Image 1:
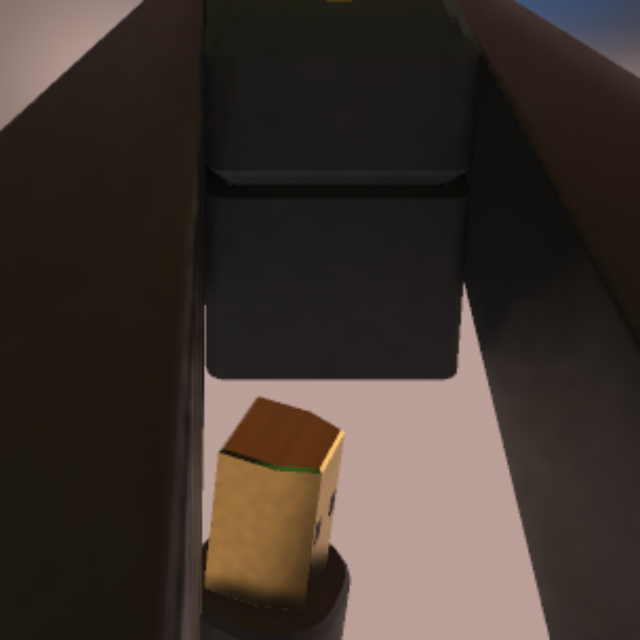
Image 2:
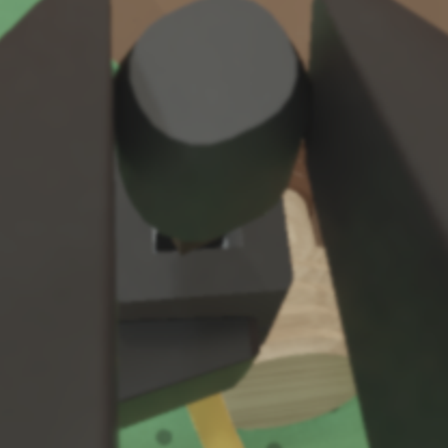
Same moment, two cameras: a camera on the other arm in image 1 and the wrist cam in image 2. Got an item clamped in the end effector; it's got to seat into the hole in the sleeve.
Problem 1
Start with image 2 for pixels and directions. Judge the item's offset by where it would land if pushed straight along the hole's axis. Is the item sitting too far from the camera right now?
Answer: No
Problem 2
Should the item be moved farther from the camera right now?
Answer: Yes
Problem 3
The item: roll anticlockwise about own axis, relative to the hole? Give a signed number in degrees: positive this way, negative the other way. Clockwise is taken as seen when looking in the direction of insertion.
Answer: 21
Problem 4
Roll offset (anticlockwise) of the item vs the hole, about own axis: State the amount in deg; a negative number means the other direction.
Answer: 21
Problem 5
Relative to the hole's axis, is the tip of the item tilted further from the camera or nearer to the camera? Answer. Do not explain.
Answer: Further
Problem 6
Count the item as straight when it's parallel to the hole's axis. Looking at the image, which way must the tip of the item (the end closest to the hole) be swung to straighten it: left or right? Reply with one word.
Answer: left
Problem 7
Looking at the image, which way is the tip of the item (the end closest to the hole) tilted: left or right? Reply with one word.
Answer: right
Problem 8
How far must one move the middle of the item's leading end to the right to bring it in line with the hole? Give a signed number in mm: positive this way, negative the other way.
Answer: -0.5
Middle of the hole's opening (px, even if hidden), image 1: (324, 307)
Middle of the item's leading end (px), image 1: (285, 435)
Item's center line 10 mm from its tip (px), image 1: (271, 550)
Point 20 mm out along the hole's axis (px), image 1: (316, 537)
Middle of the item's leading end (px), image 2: (203, 198)
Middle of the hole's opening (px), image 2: (194, 210)
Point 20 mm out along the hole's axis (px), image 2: (211, 129)
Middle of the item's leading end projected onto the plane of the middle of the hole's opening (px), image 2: (195, 236)
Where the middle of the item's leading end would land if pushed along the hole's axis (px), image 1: (288, 308)
